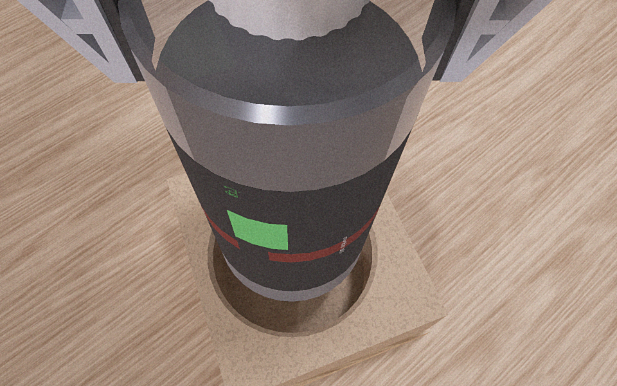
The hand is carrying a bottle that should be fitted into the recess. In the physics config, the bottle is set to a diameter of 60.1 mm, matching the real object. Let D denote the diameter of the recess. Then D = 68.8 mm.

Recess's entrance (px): (292, 249)
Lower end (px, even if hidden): (292, 231)
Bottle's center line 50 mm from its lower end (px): (291, 176)
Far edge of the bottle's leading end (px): (286, 173)
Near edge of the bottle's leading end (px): (298, 297)
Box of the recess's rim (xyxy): [212, 177, 372, 331]
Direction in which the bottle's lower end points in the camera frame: [-0.03, 0.43, 0.90]
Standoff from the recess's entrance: 5.1 mm
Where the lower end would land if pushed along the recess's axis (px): (292, 235)
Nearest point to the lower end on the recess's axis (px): (292, 245)
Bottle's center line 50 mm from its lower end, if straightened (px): (287, 176)
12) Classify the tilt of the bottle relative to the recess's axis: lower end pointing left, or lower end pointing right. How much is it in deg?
Left, 2°
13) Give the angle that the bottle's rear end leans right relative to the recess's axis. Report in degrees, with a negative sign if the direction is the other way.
2
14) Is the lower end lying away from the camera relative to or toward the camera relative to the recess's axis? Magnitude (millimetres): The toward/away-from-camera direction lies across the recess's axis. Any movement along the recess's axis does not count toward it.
Away, 6.1 mm
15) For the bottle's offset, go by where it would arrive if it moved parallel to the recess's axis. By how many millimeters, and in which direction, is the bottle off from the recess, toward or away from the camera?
6.1 mm away from the camera
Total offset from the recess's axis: 6.1 mm
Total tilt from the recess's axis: 2°
